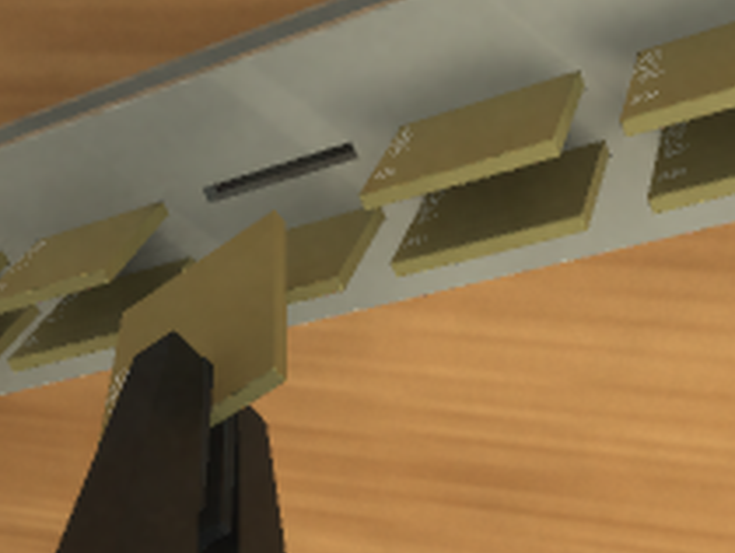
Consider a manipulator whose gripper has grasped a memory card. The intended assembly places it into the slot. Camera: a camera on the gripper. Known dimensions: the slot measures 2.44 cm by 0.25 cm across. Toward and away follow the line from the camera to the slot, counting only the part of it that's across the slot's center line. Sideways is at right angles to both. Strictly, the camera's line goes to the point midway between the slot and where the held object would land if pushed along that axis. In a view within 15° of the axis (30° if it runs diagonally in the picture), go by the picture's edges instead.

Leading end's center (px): (202, 267)
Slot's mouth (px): (277, 173)
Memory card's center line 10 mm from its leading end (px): (197, 312)
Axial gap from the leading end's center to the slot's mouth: 24.0 mm
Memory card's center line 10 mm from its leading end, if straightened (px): (169, 310)
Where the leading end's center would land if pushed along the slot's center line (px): (269, 179)
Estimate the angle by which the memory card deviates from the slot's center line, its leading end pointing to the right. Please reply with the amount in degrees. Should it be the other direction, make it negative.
-16.1
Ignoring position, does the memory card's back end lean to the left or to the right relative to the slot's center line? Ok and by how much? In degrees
16.1 deg right
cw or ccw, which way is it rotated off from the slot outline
ccw
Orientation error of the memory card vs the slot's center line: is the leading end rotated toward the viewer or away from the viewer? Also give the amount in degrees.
11.5 deg away
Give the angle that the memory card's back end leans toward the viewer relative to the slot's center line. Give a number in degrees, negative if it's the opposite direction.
11.5
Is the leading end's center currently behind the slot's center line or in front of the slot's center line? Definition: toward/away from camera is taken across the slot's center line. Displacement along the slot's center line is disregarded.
Behind
